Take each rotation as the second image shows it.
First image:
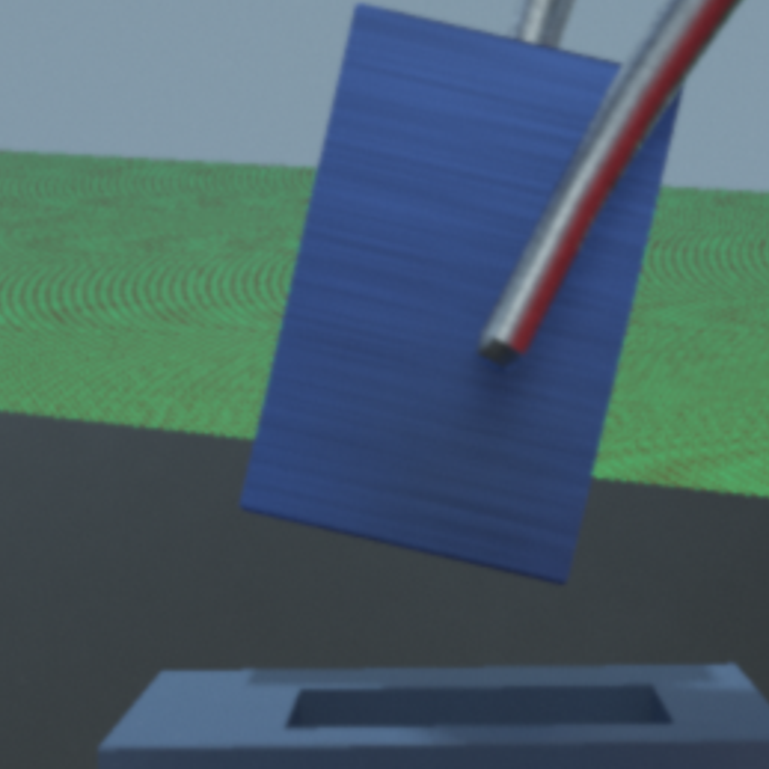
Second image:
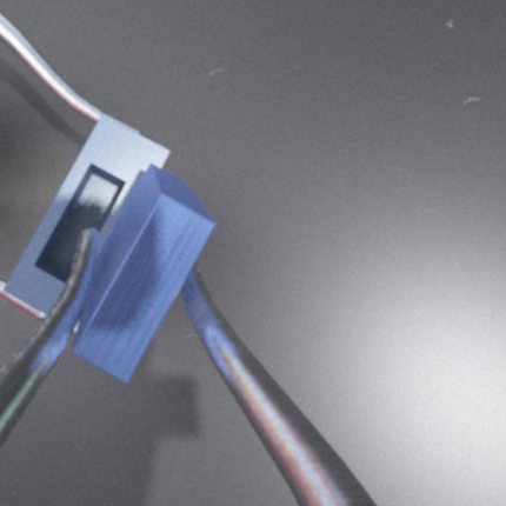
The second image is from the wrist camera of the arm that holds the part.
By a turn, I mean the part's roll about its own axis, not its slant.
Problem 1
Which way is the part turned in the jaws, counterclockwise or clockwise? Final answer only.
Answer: clockwise

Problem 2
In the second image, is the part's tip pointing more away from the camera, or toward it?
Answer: away
